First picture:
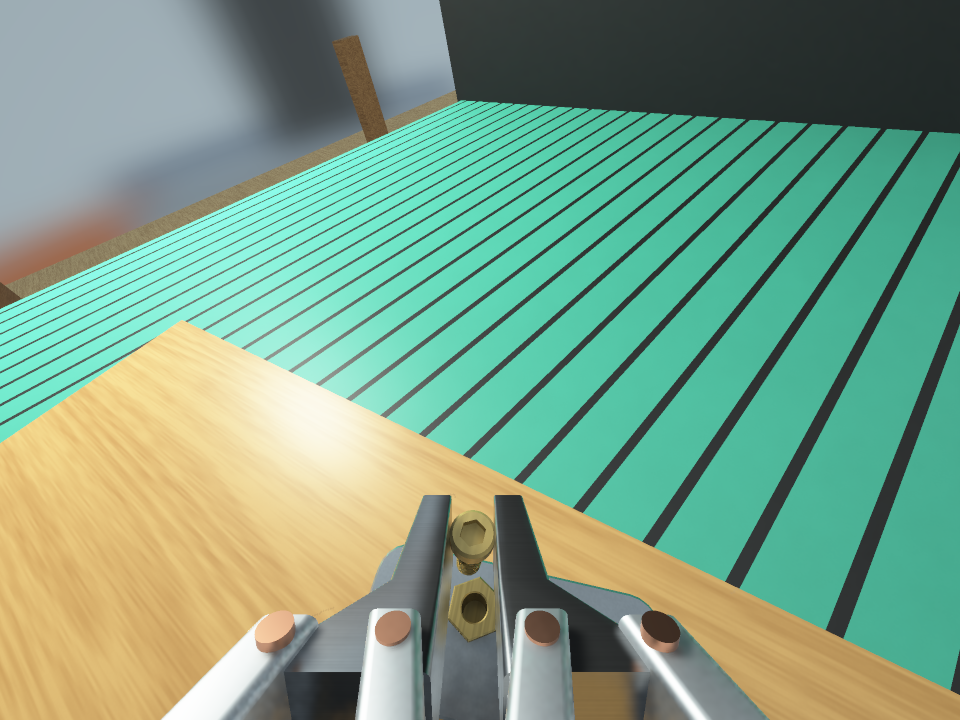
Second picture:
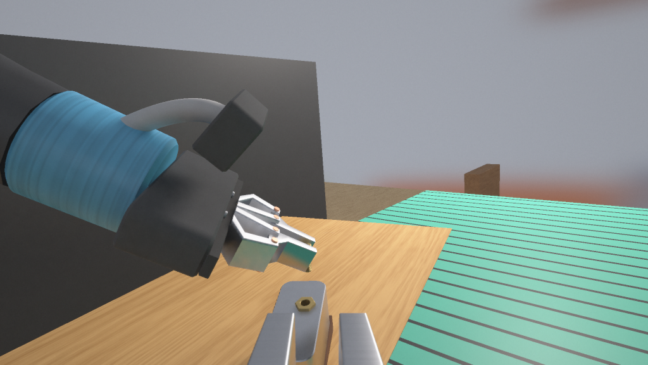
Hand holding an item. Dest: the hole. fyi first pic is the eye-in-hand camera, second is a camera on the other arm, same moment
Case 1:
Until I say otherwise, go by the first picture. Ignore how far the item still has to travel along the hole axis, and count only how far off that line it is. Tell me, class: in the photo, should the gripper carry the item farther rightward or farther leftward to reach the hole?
It should carry it farther rightward.
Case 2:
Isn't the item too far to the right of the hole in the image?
No
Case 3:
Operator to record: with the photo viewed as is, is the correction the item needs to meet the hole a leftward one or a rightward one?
Rightward
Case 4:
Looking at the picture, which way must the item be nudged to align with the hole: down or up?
Down
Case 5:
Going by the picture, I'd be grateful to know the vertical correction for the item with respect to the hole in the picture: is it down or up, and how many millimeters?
Down, 5 mm
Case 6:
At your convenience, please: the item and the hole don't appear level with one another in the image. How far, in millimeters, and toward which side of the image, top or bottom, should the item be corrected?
Toward the bottom, 5 mm
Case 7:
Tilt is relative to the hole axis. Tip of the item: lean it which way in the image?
Right
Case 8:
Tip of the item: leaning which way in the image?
Left
